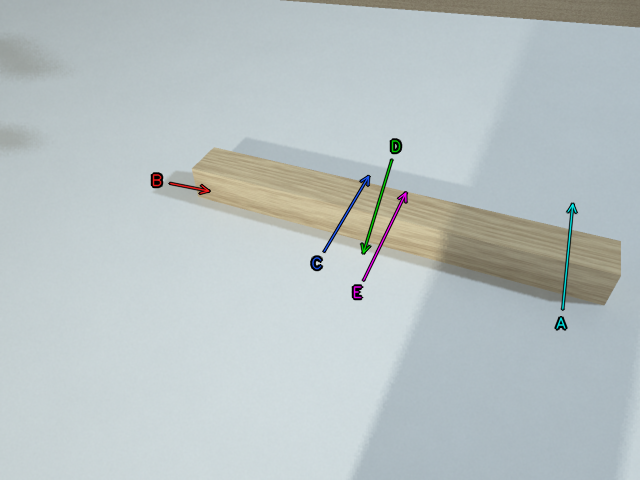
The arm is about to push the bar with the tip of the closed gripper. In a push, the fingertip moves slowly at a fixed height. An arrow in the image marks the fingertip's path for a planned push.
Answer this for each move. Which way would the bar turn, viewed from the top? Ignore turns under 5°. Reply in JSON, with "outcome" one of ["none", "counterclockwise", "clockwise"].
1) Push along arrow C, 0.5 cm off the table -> {"outcome": "clockwise"}
